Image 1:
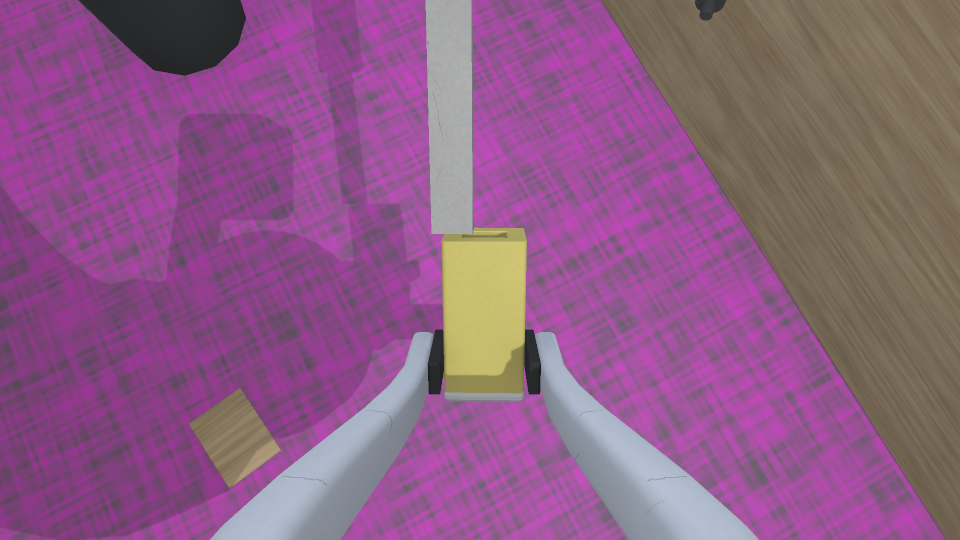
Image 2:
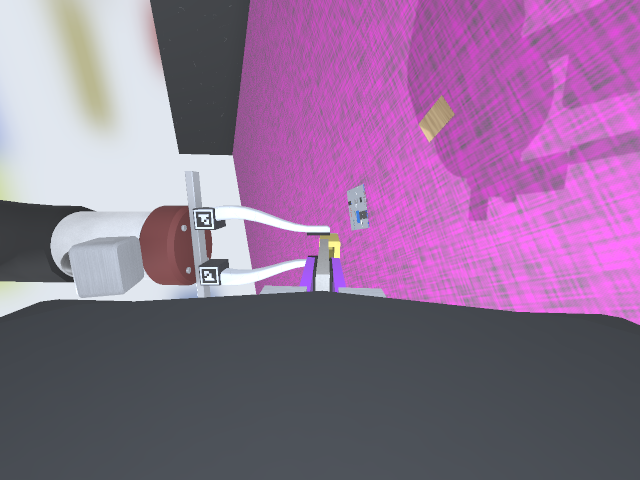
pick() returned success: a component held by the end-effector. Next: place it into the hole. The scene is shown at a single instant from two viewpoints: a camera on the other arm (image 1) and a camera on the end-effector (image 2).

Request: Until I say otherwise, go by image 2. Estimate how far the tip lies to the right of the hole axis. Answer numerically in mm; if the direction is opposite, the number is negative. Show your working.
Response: Tip at [324, 244], hole at [329, 253]
Gap along the axis ≈ 1.4 mm
Pushed straight in, it lands at [324, 244]
Its miss has a component of 5.4 px left
Scale that way ≈ 1.39 px/mm
Offset = 5.4 / 1.39 = 3.9 mm
Answer: -3.9
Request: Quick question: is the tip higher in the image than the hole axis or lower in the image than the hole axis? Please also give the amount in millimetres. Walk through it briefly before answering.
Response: Tip at [324, 244], hole at [329, 253]
Gap along the axis ≈ 1.4 mm
Pushed straight in, it lands at [324, 244]
Its miss has a component of 9.2 px toward the top of the picture
Scale that way ≈ 1.36 px/mm
Offset = 9.2 / 1.36 = 6.8 mm
Answer: higher, 6.8 mm
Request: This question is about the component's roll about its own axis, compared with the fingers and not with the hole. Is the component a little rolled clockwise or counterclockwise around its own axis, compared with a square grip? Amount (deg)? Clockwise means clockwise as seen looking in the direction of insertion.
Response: 0°
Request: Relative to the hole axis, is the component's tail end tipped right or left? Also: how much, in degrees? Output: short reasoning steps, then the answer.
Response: Tip at [324, 244]
50 mm back along its center line: [323, 265]
If it were straight, that would be at [323, 265]
The difference has a component of 0.6 px left
At about 1.94 px/mm, that's 0.6 / 1.94 = 0.3 mm
Its tail end leans asin(0.3 / 50) = 0° that way
Answer: 0°
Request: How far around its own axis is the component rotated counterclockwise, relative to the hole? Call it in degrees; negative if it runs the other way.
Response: 0
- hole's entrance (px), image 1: [484, 234]
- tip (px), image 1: [453, 231]
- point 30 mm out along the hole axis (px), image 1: [484, 92]
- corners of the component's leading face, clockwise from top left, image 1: [434, 228], [473, 228], [472, 234], [431, 234]
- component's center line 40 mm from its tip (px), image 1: [450, 30]
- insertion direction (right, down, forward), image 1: [0.00, 0.96, 0.27]
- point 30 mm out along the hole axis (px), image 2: [330, 265]
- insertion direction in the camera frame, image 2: [0.03, -0.20, 0.98]
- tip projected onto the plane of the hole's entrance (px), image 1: [453, 237]
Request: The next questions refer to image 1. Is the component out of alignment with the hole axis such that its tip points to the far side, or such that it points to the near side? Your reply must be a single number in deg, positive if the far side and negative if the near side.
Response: 0
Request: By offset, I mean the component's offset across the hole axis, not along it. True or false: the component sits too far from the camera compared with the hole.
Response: False
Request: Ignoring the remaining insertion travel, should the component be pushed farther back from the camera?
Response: Yes.
